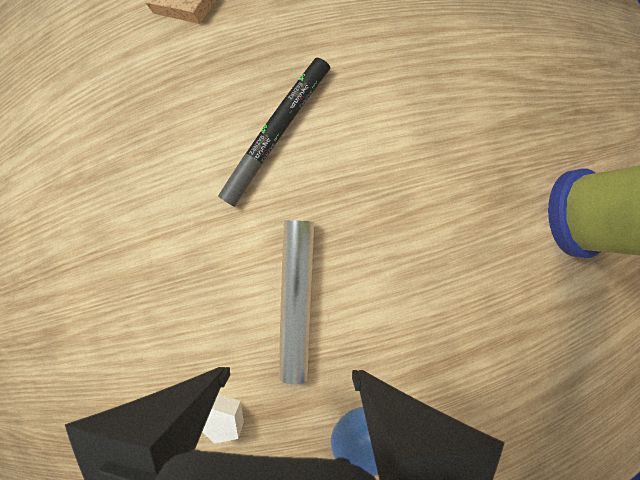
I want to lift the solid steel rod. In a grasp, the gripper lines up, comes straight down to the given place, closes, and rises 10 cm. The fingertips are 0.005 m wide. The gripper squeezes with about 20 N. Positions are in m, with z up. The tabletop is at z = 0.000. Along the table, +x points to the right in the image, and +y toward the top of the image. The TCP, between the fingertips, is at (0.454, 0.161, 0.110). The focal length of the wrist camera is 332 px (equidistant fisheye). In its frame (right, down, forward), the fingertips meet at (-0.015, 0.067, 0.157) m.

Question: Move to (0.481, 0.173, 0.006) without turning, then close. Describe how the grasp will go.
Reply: A finger hits the solid steel rod on the way in.
